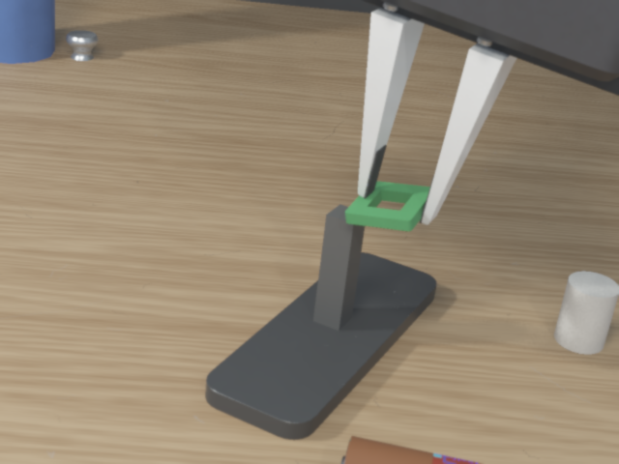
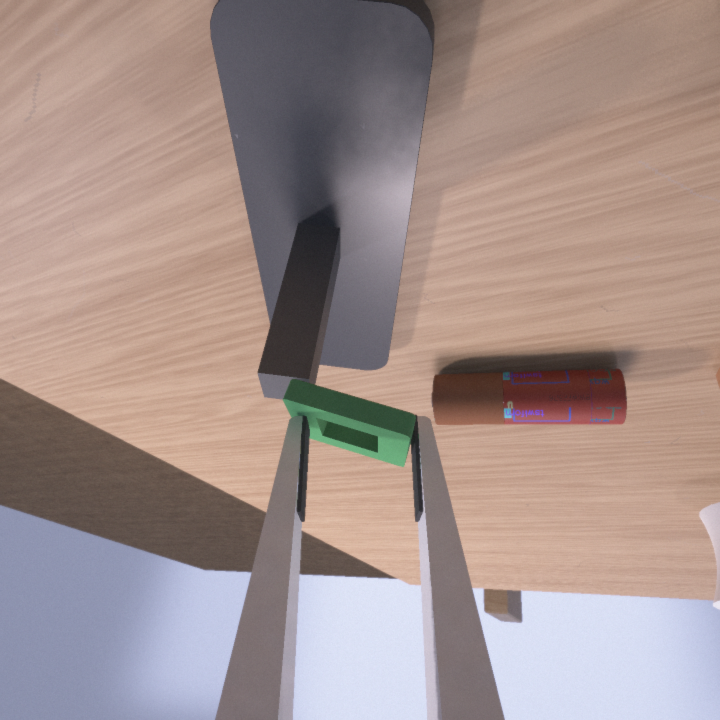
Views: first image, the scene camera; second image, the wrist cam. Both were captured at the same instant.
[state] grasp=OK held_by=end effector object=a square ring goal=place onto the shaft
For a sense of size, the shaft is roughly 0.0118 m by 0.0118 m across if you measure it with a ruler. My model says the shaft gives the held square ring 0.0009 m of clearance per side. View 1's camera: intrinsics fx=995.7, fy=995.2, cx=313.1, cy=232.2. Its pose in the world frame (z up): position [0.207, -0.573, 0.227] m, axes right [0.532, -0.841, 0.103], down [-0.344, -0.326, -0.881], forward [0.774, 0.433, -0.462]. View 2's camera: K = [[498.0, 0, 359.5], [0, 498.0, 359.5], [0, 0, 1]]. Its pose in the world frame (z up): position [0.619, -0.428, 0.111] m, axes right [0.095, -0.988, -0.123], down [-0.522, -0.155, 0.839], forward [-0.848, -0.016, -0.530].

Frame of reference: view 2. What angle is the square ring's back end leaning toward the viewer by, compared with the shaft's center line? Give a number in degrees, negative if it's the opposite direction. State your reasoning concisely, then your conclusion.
If it were straight, the square ring would be seen about 64° from end-on
It's seen about 73° from end-on
Its back end leans 73 - 64 = 9° away from the viewer, so its leading end points toward the viewer
Answer: -9

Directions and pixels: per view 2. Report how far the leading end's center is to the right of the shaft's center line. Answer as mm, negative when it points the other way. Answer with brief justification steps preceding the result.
Leading end at (355, 416), shaft at (285, 388)
Gap along the axis ≈ 6.0 mm
Pushed straight on, it lands at (358, 392)
Its miss has a component of 72.3 px to the right
Scale that way ≈ 4.31 px/mm
Offset = 72.3 / 4.31 = 16.8 mm
Answer: 16.8

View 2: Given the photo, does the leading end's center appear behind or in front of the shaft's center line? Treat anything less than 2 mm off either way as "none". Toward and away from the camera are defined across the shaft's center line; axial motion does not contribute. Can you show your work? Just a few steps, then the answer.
View 2: leading end at (355, 416), shaft at (285, 388)
View 1: leading end at (391, 210), shaft at (346, 213)
Let g be the gap along the axis, d the offset away from view 2's camera, and s the offset to the right in view 2
s ≈ 16.8 mm
In view 2 it looks 2.7 mm out along the axis: 0.89 g + 0.46 d - 0.04 s = 2.7
In view 1 it looks 3.3 mm out along the axis: 0.9 g - 0.38 d - 0.22 s = 3.3
Solving: g = 6.0 mm, d = -4.2 mm
Answer: In front
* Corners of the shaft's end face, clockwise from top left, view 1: (326, 214), (340, 204), (367, 213), (353, 223)
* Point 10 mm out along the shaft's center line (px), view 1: (349, 190)
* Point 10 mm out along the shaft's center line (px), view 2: (276, 427)
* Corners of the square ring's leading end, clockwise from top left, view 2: (290, 376), (416, 413), (409, 449), (307, 418)
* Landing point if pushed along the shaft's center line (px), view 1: (389, 224)

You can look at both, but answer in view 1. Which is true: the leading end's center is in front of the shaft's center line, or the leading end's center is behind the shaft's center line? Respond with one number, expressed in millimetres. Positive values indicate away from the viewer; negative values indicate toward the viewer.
-4.3

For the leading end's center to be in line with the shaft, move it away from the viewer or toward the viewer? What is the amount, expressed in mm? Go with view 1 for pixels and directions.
Away, 4.3 mm
